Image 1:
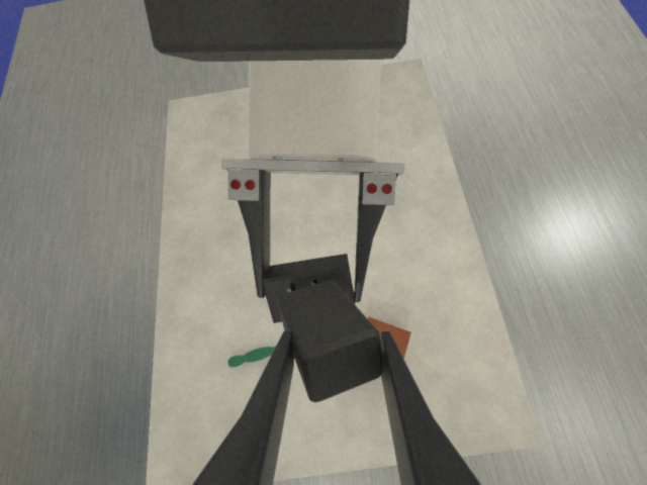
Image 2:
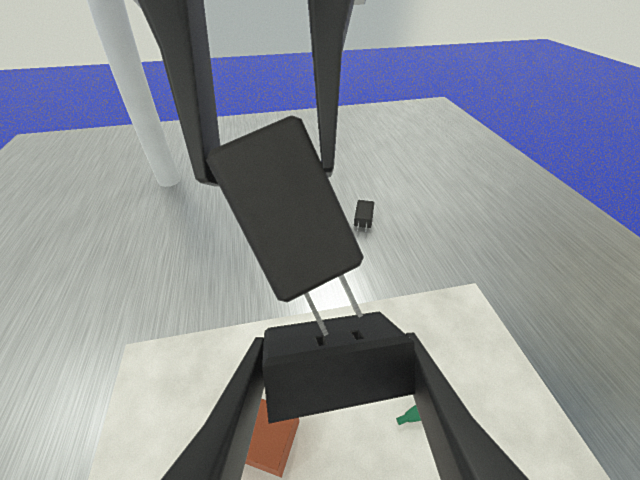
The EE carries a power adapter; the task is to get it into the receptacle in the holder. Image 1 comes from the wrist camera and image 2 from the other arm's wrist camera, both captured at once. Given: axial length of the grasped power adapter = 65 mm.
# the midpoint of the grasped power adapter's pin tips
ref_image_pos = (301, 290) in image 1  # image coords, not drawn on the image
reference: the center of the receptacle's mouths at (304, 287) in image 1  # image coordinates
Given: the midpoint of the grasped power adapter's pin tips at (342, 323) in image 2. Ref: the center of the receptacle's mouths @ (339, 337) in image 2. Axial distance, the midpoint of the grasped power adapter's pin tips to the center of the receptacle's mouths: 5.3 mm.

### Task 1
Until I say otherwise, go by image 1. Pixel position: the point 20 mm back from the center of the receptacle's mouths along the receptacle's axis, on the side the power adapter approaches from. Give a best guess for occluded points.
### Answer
(300, 307)
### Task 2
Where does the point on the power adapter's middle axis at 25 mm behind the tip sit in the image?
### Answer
(314, 313)
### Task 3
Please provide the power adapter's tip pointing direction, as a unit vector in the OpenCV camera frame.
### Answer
[-0.33, -0.26, 0.91]
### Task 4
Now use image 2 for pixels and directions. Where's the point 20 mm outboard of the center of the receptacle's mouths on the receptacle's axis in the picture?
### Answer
(334, 279)
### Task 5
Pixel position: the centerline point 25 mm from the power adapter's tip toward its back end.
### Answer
(310, 257)
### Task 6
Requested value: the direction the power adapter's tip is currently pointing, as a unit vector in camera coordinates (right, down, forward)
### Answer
[0.42, 0.90, 0.15]
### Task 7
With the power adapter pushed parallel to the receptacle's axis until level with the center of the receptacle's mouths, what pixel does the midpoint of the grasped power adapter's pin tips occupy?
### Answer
(343, 338)
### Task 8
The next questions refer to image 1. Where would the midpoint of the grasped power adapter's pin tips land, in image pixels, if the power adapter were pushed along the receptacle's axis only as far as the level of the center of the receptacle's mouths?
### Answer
(302, 285)
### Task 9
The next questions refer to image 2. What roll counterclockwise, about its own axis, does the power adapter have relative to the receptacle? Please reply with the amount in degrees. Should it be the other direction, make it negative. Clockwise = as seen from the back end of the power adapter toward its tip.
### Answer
-1
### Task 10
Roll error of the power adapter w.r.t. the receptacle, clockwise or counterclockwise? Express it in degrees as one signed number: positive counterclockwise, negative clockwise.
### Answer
-1
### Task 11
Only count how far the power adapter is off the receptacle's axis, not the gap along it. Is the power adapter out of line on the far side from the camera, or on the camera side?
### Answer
On the camera side, 1 mm.
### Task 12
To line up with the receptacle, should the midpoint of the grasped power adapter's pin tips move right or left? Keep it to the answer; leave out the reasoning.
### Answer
left
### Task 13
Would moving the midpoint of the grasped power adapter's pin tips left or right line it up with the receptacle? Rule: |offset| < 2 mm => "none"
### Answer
none
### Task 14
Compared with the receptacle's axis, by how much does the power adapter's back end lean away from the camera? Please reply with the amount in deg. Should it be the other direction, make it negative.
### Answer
-4
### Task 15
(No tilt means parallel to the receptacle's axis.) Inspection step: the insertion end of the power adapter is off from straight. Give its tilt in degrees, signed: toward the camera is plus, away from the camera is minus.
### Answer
-4°
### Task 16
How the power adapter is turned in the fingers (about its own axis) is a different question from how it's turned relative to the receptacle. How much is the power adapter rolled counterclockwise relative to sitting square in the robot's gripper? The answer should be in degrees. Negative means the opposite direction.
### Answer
9
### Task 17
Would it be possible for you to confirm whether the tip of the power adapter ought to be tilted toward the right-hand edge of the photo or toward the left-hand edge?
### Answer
It ought to be tilted toward the left-hand edge.
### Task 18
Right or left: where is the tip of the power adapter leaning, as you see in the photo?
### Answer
right
